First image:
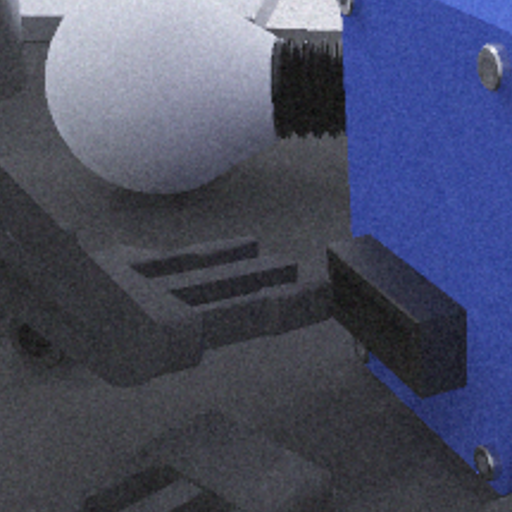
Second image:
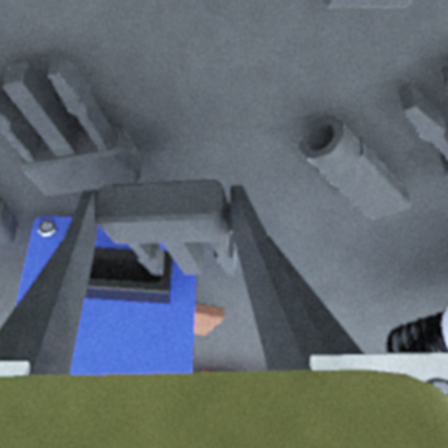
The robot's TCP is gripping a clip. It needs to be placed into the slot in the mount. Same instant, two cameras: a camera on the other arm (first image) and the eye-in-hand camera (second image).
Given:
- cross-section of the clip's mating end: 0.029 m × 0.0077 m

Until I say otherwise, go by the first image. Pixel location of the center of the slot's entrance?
(370, 318)
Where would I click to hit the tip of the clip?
(289, 276)
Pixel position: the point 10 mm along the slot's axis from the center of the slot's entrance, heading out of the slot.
(319, 332)
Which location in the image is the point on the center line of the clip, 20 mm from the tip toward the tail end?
(200, 295)
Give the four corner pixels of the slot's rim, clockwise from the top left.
(332, 264), (410, 330), (411, 377), (335, 308)
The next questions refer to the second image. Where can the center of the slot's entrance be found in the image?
(115, 267)
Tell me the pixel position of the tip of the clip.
(194, 262)
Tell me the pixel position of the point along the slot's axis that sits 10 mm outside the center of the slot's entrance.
(112, 253)
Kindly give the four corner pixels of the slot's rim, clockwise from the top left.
(71, 252), (163, 257), (161, 283), (67, 277)
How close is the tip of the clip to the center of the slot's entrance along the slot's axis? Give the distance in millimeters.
4.7 mm
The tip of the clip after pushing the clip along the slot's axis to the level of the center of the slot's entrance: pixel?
(194, 269)
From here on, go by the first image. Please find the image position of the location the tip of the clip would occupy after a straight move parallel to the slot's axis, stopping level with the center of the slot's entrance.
(311, 271)
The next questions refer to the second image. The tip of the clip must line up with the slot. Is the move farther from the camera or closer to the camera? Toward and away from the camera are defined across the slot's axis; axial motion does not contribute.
Farther
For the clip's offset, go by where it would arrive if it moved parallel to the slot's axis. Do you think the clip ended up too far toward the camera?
Yes
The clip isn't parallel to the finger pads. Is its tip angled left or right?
Right
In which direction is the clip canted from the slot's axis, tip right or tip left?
Right
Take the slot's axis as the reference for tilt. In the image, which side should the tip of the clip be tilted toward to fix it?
Left
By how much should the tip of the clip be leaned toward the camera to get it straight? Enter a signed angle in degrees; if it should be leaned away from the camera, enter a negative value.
6°
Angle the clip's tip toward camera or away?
toward
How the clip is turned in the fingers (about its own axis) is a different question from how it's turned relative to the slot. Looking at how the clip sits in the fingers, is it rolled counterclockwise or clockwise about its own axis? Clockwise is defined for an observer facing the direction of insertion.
Clockwise
